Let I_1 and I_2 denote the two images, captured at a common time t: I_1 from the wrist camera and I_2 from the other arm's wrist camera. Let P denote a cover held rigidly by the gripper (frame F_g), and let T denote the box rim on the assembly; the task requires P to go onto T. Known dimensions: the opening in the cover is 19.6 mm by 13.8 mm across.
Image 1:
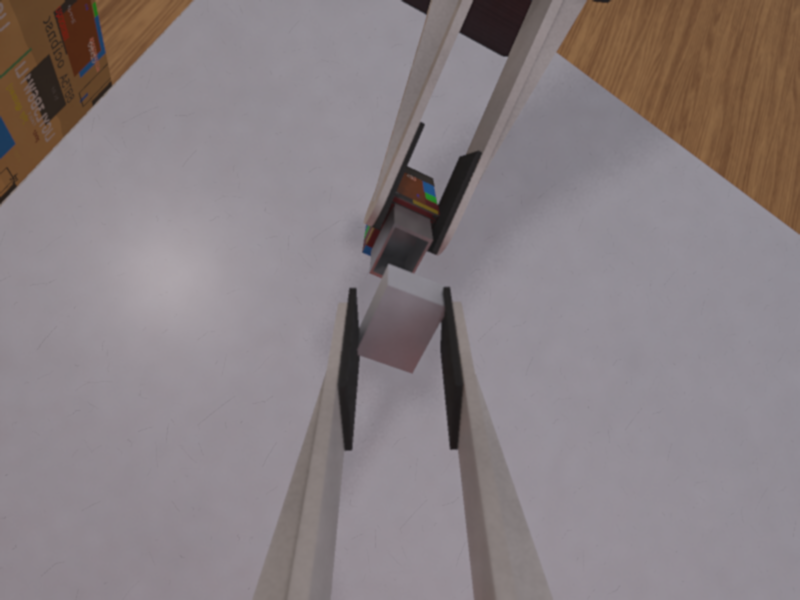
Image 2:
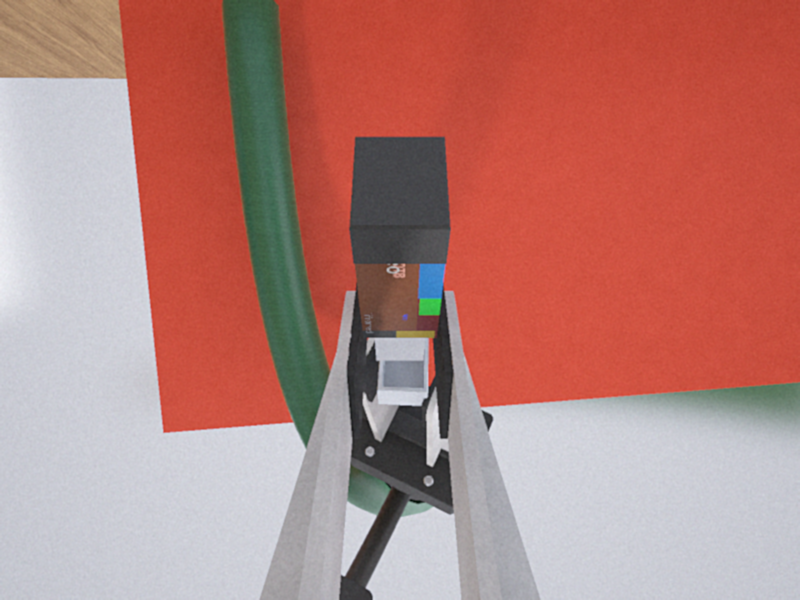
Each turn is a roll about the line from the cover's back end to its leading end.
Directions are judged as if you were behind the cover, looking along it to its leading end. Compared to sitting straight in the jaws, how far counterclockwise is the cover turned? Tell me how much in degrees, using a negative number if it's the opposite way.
-24
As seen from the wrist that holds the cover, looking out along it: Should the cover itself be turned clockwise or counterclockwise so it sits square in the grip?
Counterclockwise
